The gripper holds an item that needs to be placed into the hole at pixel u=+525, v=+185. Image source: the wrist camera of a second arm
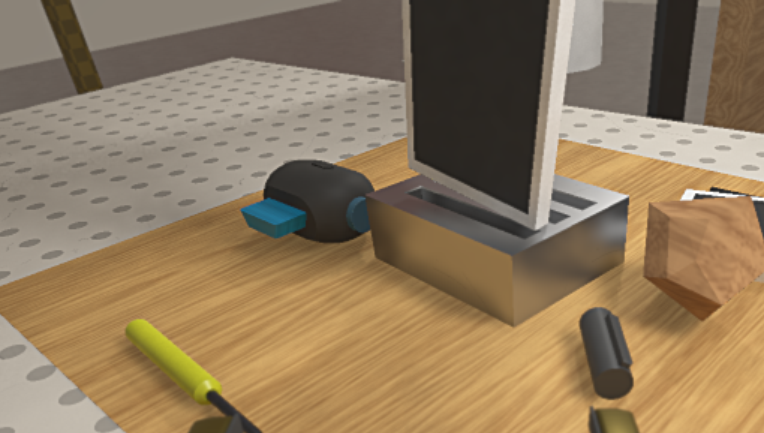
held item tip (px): (474, 194)
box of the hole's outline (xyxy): [462, 165, 596, 209]
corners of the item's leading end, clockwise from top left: (408, 168), (421, 162), (547, 223), (535, 231)
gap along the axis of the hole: 4.9 mm
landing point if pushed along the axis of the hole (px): (475, 206)
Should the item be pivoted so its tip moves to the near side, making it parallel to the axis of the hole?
yes
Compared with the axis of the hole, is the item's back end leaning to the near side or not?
yes
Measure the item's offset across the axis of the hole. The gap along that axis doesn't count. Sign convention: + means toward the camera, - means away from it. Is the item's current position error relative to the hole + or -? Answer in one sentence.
The error is +.
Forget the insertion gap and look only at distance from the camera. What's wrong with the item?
Too close to the camera.
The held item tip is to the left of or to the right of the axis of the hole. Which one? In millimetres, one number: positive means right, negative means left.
-20.0
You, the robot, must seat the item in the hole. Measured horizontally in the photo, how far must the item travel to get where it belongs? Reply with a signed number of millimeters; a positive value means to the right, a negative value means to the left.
+20.0 mm
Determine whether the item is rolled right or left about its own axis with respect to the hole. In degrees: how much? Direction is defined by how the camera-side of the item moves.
right, 4°
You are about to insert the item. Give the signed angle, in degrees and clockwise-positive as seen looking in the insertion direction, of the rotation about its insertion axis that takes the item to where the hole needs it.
+4°
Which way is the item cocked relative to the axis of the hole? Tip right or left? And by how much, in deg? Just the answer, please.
left, 6°
